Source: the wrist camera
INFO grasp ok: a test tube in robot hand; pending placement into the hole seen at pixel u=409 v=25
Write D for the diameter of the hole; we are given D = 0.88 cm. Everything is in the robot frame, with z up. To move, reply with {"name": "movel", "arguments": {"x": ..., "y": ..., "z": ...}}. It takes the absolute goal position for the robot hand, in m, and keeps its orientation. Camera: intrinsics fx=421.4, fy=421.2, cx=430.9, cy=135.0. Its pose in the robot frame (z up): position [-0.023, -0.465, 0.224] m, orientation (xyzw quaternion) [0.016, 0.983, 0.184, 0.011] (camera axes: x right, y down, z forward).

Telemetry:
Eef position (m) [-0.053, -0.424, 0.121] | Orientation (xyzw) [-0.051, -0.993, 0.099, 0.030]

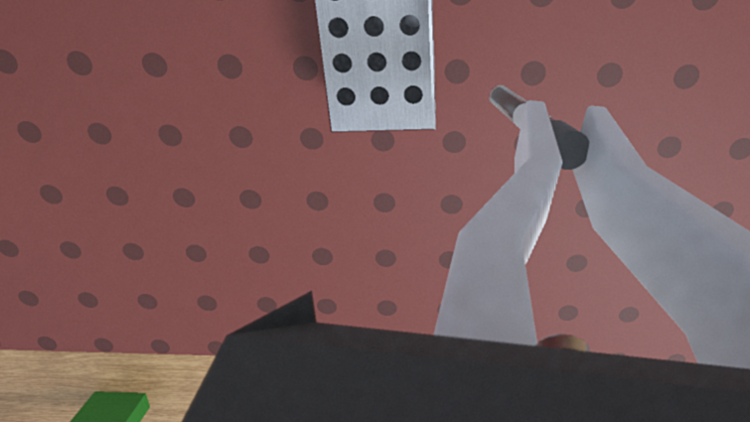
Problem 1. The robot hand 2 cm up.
{"name": "movel", "arguments": {"x": -0.053, "y": -0.424, "z": 0.141}}
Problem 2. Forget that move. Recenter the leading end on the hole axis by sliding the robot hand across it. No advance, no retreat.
{"name": "movel", "arguments": {"x": -0.018, "y": -0.449, "z": 0.121}}
